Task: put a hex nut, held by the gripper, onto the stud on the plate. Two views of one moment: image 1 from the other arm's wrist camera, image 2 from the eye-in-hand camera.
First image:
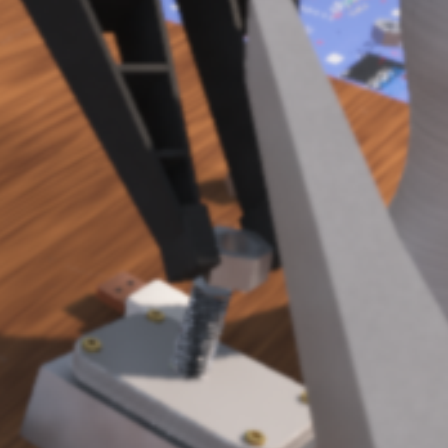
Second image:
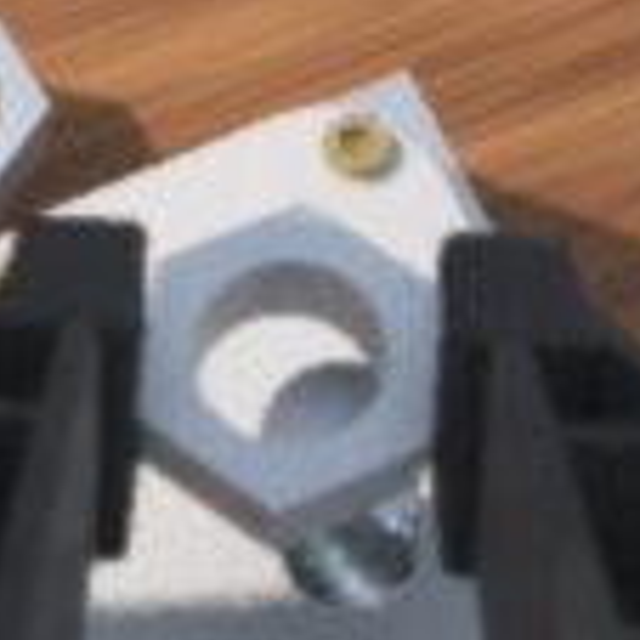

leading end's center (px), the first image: (229, 274)
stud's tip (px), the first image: (213, 285)
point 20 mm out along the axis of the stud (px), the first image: (234, 210)
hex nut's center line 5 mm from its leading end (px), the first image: (233, 255)
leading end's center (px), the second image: (285, 401)
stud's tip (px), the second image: (339, 433)
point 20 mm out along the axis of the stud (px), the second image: (331, 308)
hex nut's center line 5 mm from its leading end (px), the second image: (288, 372)
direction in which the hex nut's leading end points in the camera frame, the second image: [0.01, 0.41, 0.91]
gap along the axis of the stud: 3.4 mm
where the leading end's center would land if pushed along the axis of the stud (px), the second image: (288, 421)
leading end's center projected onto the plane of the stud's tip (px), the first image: (225, 286)

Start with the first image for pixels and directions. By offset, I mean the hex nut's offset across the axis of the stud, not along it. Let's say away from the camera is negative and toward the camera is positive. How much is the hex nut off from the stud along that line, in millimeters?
-1.4 mm

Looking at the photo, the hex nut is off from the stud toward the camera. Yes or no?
No

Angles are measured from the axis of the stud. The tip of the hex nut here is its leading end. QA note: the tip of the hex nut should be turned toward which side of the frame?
Left

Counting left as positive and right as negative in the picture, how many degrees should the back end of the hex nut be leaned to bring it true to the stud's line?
-3.4°

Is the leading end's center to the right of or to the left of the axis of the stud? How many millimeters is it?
2.9 mm right

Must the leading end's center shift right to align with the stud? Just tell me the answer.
no
